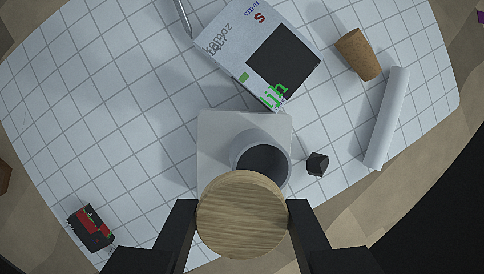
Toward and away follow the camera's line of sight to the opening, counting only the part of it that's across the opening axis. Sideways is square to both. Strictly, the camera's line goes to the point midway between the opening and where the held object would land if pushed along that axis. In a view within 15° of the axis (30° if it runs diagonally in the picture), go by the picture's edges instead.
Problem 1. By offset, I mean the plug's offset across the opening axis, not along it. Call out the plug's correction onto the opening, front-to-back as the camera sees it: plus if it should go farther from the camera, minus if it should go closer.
-6.6 mm

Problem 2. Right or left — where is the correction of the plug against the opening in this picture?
Right

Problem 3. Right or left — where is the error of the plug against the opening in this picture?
Left

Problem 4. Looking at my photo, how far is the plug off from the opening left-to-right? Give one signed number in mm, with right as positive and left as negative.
-16.0 mm

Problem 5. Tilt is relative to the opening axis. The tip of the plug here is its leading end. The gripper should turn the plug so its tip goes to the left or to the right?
So the tip goes to the left.
